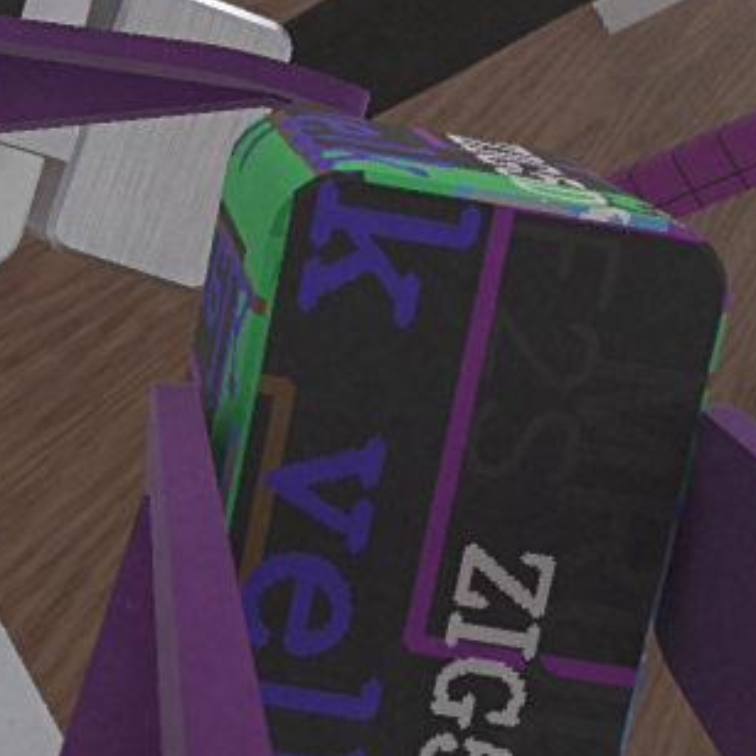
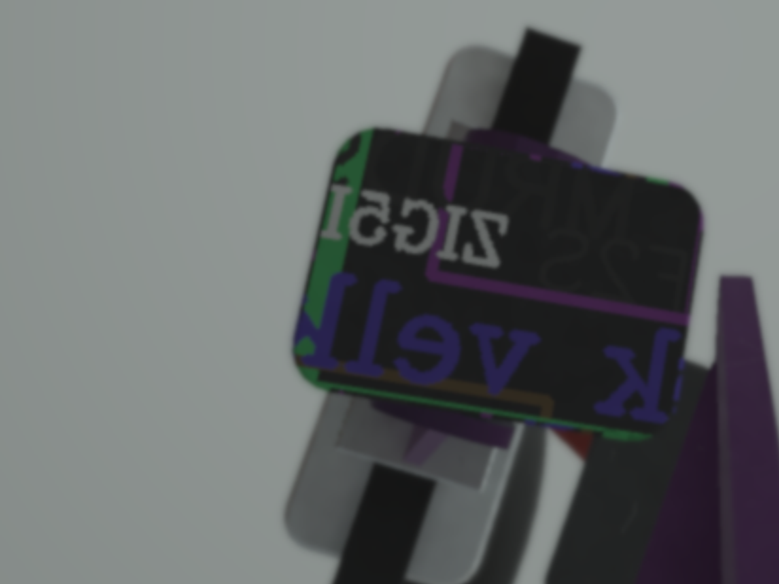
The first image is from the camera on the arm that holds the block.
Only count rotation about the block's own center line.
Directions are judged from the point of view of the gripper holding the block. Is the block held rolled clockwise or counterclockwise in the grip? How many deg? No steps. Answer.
clockwise, 8 degrees
